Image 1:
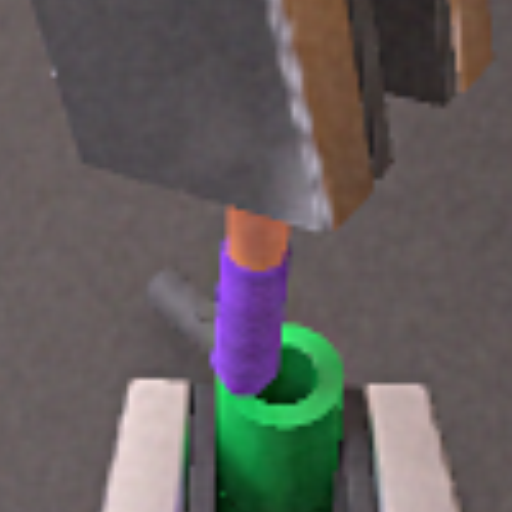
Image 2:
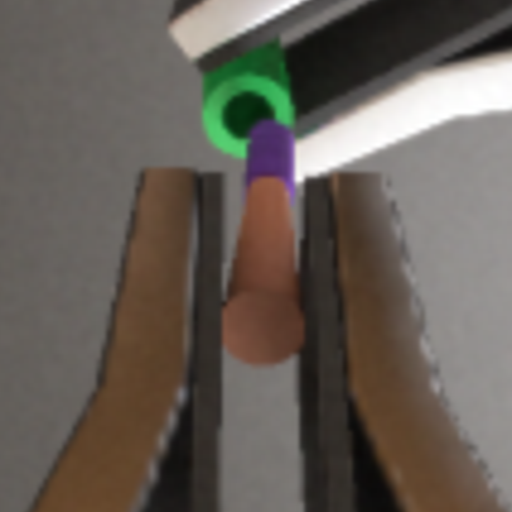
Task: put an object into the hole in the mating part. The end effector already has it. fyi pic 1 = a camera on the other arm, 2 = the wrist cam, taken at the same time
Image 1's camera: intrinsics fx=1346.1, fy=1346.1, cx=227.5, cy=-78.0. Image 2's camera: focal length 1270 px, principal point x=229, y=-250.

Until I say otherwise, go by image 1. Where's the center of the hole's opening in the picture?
x=281, y=373
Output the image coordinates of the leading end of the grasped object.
x=243, y=382
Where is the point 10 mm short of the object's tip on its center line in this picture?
x=251, y=301
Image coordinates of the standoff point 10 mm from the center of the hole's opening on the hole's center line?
x=284, y=297
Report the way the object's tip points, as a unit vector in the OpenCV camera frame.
[-0.06, 0.88, 0.48]
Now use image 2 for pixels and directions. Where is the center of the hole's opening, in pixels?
x=248, y=116
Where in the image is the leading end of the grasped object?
x=271, y=131
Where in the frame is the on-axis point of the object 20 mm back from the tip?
x=267, y=213
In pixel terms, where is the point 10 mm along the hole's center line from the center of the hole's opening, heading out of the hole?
x=251, y=154
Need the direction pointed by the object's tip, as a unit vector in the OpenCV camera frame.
[0.06, -0.18, 0.98]
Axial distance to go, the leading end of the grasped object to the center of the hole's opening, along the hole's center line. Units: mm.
0.2 mm
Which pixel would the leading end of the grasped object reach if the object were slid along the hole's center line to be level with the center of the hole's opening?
x=271, y=131
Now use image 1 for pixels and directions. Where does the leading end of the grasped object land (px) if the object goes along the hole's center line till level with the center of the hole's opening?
x=243, y=384
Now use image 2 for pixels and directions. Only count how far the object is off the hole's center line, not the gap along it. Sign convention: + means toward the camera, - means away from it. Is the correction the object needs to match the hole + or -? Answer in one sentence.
The correction is +.
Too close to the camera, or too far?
Too far.
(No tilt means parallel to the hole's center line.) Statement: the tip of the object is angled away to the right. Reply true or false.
true
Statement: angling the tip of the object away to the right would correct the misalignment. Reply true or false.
false
